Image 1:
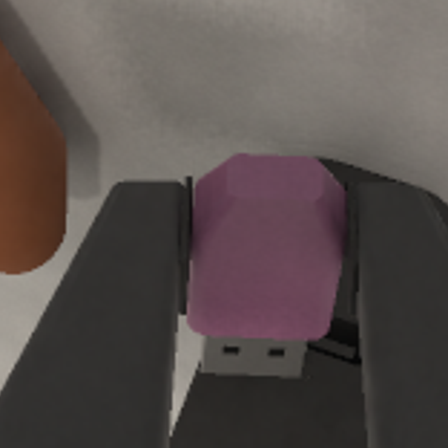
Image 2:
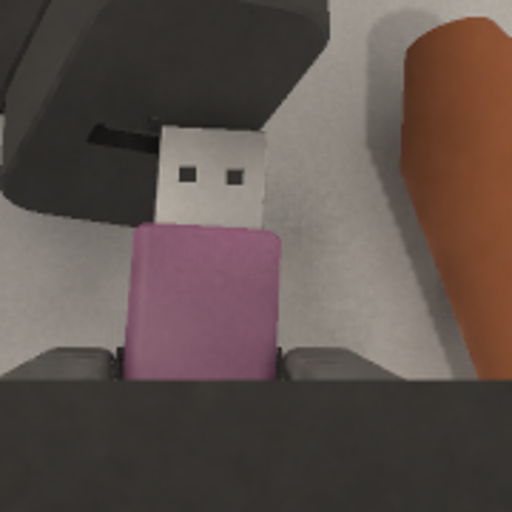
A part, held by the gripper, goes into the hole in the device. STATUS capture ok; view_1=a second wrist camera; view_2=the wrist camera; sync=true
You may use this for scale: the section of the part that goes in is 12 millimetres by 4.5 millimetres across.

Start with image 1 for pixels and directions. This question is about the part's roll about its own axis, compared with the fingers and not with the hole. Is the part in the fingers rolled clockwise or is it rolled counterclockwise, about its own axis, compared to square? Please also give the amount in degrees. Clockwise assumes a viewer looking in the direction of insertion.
0.3° counterclockwise

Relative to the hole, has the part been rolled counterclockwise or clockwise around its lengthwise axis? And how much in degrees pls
19.2° counterclockwise

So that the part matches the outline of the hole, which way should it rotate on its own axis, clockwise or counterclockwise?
clockwise

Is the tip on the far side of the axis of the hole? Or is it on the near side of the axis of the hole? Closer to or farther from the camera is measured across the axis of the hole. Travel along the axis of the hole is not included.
near side

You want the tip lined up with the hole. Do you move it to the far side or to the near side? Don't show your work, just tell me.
far side

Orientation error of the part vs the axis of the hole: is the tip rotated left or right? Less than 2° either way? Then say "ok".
left

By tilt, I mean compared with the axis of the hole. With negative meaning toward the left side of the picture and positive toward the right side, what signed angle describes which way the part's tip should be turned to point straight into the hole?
+3.0°

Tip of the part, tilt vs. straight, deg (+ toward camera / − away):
10.2°

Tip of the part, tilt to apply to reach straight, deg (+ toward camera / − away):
-10.2°

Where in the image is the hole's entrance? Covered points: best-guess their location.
(319, 331)

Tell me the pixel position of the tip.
(250, 359)

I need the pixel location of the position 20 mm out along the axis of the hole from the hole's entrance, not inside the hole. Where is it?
(326, 265)

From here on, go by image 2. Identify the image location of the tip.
(214, 133)

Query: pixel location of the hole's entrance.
(142, 141)

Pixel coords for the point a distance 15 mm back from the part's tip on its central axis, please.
(206, 262)

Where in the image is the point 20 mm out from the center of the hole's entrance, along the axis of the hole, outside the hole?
(139, 302)

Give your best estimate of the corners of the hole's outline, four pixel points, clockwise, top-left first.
(96, 122), (200, 140), (186, 159), (84, 142)

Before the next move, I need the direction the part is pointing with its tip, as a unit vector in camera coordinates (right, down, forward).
[0.06, -0.92, 0.38]

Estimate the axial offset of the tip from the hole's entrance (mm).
1.2

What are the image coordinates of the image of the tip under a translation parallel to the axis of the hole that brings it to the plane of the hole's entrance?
(214, 124)

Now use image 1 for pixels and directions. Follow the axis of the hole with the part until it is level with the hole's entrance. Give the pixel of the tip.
(250, 363)
